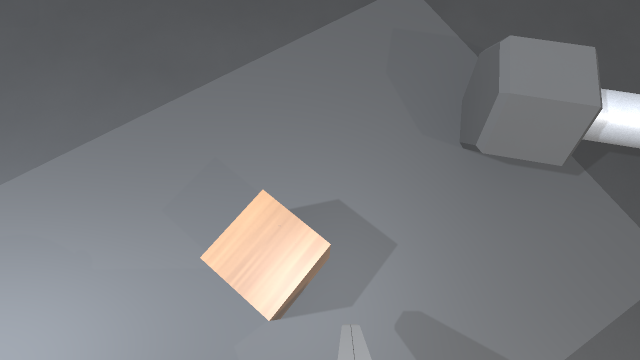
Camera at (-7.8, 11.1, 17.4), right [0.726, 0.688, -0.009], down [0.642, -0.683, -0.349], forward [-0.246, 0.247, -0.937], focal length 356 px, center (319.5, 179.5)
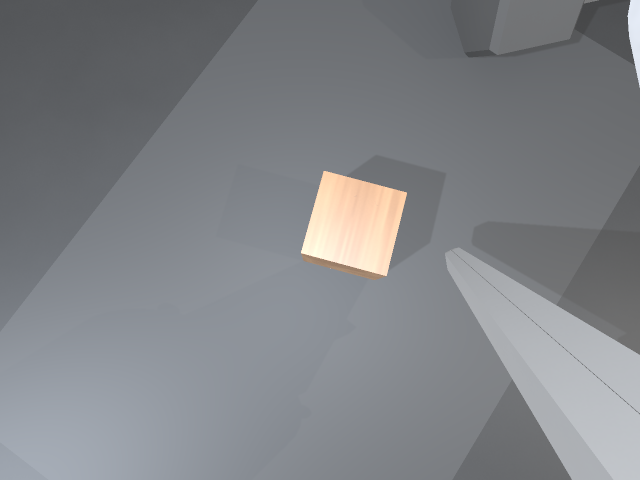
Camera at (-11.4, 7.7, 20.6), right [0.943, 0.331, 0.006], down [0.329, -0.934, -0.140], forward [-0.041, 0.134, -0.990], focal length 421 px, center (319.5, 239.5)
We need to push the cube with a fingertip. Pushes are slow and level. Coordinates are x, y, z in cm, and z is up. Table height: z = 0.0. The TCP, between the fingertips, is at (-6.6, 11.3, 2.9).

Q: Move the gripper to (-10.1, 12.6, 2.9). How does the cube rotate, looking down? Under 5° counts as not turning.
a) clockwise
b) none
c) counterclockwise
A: c

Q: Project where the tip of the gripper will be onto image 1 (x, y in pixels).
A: (307, 243)
